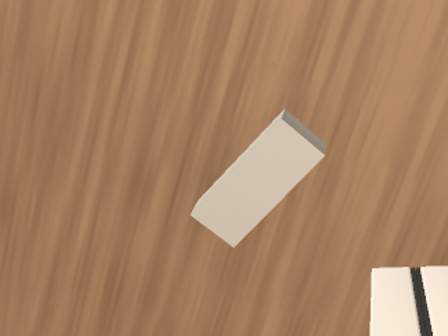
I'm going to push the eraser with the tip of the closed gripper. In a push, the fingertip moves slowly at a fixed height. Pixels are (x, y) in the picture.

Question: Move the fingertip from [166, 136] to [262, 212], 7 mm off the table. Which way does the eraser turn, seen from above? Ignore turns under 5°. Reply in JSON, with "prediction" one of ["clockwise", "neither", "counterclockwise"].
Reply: {"prediction": "counterclockwise"}
